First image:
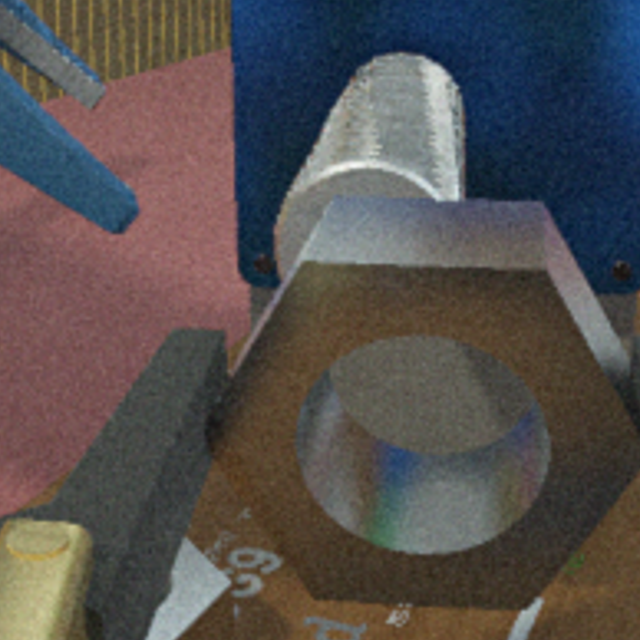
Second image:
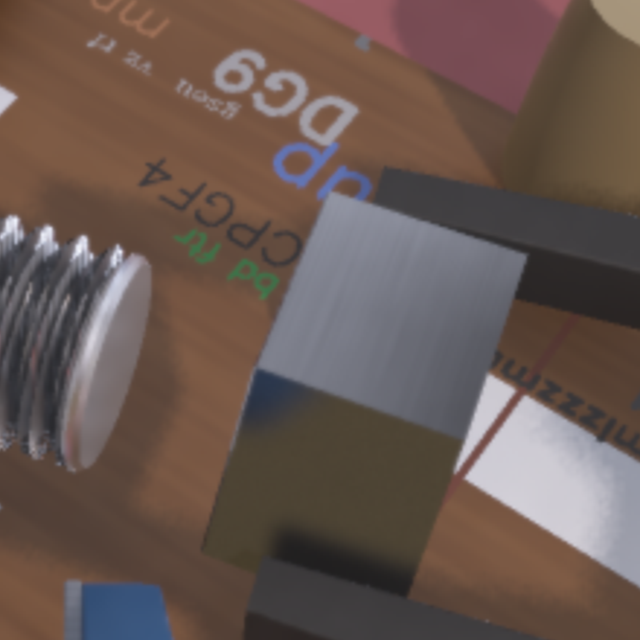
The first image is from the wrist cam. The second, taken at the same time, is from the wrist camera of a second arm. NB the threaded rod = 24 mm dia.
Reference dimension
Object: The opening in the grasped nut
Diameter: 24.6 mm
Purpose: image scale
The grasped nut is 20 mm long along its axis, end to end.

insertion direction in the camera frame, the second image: [-0.93, -0.28, 0.22]
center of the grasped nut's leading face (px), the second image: [272, 375]
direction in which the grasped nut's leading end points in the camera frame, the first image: [0.07, -0.21, 0.97]
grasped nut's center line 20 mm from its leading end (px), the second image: [455, 439]
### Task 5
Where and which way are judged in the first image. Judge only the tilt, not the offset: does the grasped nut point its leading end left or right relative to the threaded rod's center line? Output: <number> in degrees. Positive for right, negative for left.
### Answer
2
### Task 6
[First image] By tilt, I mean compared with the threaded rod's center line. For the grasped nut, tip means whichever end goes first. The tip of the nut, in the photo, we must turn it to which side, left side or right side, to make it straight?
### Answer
left
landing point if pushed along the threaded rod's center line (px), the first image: [438, 313]
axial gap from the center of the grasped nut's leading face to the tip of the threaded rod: 14.4 mm
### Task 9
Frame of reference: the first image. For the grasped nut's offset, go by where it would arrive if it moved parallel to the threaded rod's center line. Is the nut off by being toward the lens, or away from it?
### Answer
Away from the lens, 6.4 mm.
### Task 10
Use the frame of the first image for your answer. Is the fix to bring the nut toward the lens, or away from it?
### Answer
Toward the lens, 6.4 mm.
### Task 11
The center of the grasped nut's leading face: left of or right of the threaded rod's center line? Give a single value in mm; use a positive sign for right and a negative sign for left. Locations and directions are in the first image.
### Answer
9.7
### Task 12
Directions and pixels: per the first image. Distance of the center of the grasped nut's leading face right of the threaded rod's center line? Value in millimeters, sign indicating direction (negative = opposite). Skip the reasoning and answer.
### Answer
9.7
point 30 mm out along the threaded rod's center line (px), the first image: [342, 351]
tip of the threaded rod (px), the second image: [116, 365]
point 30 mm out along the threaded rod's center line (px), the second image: [405, 454]
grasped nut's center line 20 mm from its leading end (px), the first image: [422, 448]
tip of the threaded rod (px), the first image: [367, 253]
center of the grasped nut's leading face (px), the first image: [435, 360]
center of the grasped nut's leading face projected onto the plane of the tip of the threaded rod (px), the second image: [144, 336]
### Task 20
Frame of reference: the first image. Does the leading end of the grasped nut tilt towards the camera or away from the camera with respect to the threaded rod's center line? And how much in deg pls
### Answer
towards, 2°
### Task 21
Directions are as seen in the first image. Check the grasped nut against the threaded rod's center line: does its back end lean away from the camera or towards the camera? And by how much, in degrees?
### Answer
away, 2°
